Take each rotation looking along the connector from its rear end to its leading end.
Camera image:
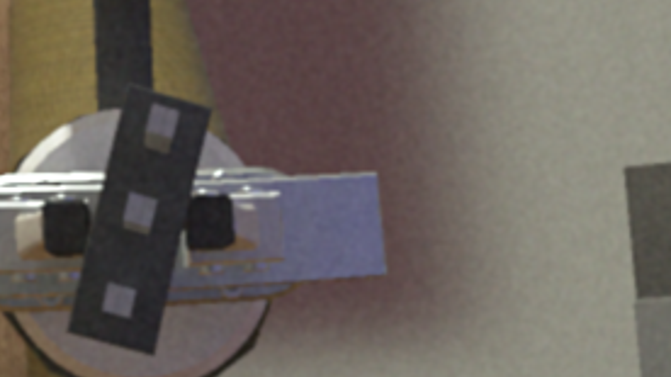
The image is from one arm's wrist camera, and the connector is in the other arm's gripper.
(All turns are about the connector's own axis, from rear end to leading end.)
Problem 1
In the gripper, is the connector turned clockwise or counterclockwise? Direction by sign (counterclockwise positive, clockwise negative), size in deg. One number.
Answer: 18
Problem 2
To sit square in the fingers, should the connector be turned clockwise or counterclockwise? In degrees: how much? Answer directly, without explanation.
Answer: 18° clockwise
